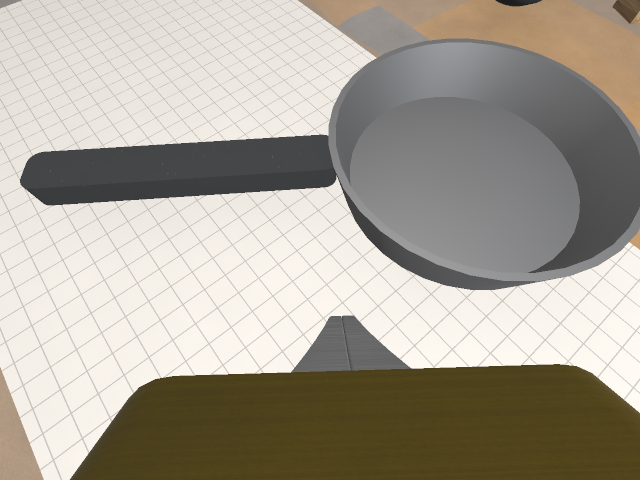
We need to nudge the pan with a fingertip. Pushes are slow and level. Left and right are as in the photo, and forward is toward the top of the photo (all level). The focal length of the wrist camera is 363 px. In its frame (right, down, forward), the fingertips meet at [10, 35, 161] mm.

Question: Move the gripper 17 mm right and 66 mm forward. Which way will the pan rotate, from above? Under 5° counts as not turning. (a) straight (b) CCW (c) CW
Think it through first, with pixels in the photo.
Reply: The push goes from [341, 319] to [370, 195].
In the photo, it goes mostly up.
The center of mass is at [443, 168]. Projected to the push's height, it's at [440, 173].
The push's line passes left of the center of mass.
Pushing up, left of the center of mass, turns it clockwise.
Answer: c
